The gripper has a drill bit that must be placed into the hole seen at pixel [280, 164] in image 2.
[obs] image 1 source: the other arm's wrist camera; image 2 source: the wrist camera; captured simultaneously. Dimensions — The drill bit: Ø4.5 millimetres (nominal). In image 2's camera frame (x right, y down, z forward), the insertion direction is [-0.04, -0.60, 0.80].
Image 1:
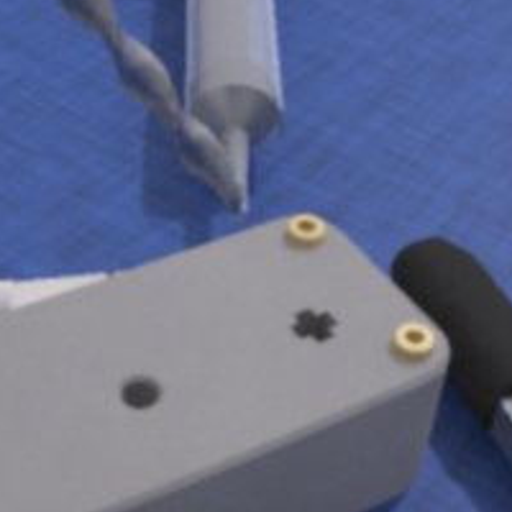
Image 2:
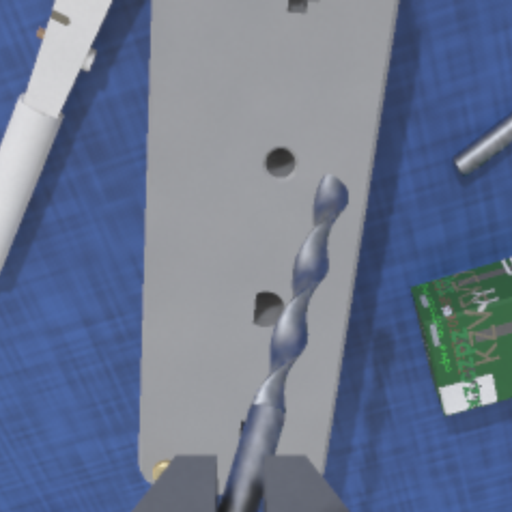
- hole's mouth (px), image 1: (139, 392)
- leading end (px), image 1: (236, 200)
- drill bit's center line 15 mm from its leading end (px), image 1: (162, 103)
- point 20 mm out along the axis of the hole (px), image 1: (144, 268)
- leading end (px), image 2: (336, 184)
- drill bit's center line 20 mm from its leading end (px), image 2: (299, 307)
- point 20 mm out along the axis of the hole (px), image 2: (288, 212)
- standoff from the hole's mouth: 30.2 mm
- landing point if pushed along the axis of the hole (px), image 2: (316, 113)
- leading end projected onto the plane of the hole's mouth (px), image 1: (218, 394)

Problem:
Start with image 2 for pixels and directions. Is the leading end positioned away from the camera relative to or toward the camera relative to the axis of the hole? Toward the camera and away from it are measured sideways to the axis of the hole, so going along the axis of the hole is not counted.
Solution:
toward

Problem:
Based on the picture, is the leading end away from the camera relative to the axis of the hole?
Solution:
no

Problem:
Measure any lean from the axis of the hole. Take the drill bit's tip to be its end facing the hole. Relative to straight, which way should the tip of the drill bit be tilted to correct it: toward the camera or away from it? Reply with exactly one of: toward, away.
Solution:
away

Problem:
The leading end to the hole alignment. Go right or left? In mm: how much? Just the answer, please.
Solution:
left, 7.1 mm

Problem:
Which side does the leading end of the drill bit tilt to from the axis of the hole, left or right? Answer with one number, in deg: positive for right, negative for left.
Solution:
+23.1

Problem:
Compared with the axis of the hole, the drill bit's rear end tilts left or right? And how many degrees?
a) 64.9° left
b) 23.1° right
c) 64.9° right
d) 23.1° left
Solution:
d
